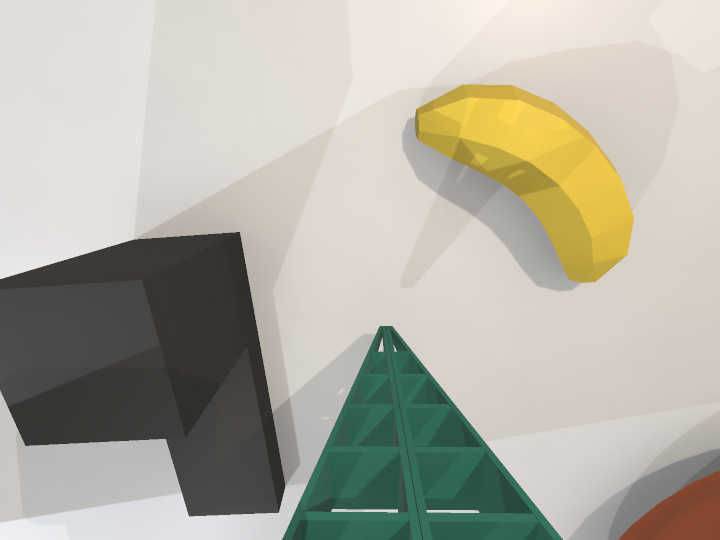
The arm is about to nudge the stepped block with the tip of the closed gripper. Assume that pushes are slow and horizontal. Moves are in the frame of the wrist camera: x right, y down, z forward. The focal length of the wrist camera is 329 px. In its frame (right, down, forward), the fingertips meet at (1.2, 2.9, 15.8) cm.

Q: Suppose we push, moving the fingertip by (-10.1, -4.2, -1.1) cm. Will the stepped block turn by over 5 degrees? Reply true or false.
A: true

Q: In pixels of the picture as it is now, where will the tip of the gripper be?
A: (162, 241)

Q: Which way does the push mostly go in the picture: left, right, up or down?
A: left

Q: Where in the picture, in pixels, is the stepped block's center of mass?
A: (180, 360)
